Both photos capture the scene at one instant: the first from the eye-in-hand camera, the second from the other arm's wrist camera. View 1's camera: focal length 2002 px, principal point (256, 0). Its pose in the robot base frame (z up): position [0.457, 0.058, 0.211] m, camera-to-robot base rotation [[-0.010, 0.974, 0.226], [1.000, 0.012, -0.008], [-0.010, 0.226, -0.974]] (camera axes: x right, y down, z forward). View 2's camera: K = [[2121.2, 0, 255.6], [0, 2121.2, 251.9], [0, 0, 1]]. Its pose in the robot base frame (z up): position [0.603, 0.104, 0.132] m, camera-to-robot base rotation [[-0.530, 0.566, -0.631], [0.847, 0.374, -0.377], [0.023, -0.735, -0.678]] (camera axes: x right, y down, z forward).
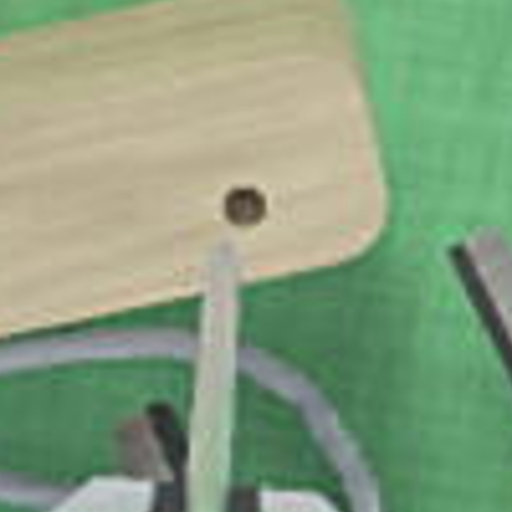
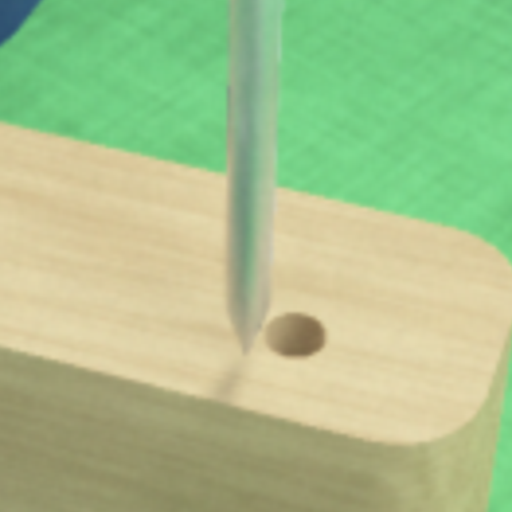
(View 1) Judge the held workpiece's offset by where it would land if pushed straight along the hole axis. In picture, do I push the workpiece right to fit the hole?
Yes
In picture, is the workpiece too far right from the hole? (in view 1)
No
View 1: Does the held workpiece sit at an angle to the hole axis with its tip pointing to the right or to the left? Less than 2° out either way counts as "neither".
neither
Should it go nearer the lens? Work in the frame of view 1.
Yes
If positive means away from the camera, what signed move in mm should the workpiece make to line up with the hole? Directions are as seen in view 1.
-3.3 mm
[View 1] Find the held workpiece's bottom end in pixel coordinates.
(225, 240)
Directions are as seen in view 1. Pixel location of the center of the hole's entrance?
(244, 207)
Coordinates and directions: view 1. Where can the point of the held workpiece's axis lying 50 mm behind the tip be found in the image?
(207, 489)
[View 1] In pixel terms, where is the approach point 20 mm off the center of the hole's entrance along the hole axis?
(240, 285)
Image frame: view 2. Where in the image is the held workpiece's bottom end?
(246, 352)
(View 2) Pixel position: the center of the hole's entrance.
(295, 335)
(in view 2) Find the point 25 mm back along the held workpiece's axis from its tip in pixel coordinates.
(254, 42)
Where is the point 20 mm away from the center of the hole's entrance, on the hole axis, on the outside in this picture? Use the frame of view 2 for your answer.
(307, 94)
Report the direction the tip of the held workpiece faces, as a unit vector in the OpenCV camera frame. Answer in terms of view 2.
[-0.02, 0.73, 0.68]
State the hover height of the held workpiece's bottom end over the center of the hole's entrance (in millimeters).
0.2 mm
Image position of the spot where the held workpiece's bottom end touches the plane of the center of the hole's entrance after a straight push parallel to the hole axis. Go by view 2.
(246, 354)
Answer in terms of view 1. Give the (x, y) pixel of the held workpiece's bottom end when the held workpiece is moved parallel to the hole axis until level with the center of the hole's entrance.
(225, 240)
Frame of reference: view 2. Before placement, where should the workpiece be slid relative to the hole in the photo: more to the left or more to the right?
It should be slid more to the right.
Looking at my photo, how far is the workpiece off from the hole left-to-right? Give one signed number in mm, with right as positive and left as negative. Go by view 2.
-3.1 mm
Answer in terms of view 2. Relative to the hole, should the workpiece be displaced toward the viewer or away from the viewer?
Away from the viewer
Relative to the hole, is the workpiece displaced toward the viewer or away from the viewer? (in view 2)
Toward the viewer
